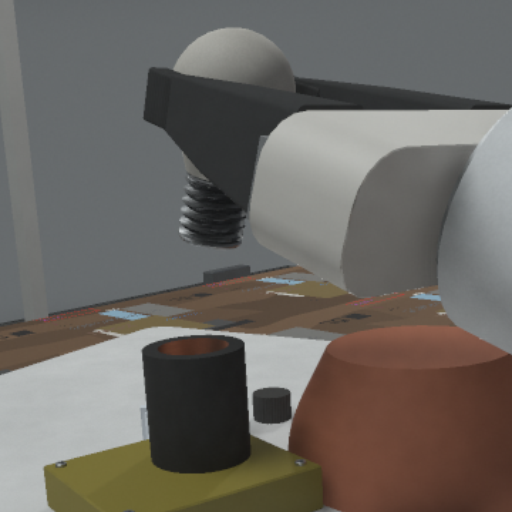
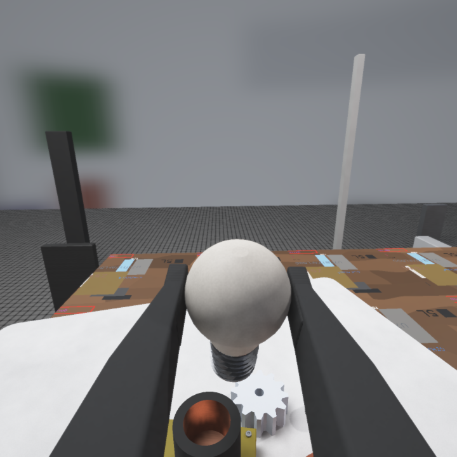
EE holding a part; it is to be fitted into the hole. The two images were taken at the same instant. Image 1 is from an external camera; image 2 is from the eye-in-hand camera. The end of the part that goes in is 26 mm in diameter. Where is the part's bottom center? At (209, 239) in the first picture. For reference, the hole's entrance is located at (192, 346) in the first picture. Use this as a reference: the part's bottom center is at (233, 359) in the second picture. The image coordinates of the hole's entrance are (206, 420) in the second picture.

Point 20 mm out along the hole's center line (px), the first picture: (189, 294)
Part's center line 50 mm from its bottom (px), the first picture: (229, 109)
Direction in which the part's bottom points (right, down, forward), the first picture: [-0.14, 0.89, 0.43]
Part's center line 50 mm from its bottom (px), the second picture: (237, 299)
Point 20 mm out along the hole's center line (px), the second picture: (205, 394)
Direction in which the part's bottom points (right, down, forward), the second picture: [-0.03, 0.82, 0.57]
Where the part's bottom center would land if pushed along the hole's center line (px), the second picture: (233, 412)
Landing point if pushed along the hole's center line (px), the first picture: (216, 337)
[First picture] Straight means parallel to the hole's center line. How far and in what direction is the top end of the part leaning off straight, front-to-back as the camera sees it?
13° toward the camera
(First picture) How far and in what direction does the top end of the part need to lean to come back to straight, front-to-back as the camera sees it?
13° away from the camera
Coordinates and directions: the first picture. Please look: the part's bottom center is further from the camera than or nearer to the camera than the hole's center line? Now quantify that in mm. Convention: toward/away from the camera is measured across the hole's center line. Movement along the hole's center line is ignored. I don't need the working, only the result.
Further, 13 mm
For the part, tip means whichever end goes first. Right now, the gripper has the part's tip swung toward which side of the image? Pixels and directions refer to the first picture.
Left
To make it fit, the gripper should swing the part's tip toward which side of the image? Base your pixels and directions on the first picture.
Right
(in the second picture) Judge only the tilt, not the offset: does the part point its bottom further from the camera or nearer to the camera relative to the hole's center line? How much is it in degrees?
Further, 18°
